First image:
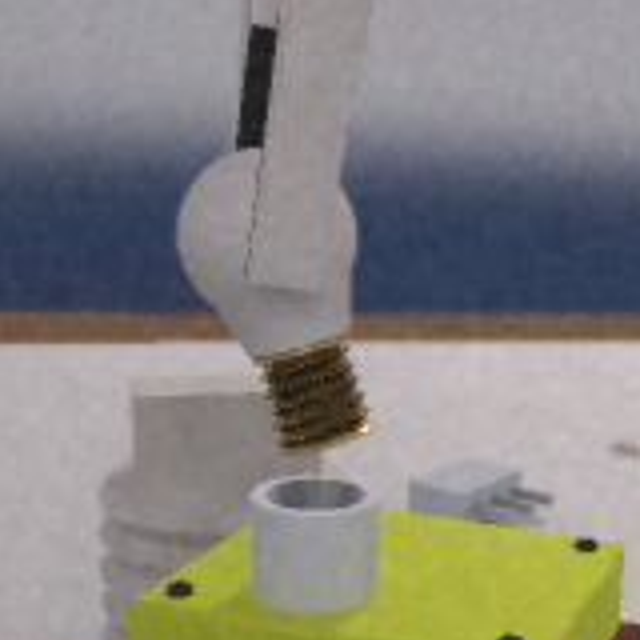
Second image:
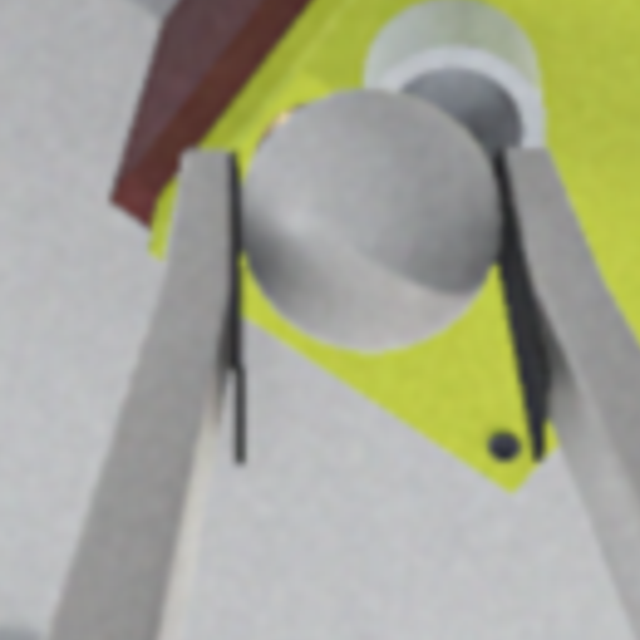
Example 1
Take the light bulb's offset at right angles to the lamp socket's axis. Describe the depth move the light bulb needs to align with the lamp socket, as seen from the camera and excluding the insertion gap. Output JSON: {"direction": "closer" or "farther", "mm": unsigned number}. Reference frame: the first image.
{"direction": "farther", "mm": 14}
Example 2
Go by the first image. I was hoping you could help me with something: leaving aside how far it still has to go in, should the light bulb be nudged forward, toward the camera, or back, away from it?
back
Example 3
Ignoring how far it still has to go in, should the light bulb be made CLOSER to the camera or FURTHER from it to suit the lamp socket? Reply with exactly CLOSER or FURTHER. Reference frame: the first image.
FURTHER
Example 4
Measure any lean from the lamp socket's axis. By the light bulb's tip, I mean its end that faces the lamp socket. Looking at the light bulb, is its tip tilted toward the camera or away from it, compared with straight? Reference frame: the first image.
toward
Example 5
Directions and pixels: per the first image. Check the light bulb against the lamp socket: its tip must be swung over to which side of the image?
Left
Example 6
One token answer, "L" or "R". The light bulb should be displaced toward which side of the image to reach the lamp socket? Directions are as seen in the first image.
L
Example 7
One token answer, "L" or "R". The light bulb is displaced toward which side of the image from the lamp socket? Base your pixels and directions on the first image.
R
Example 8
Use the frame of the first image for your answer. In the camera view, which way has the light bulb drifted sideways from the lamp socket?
To the right
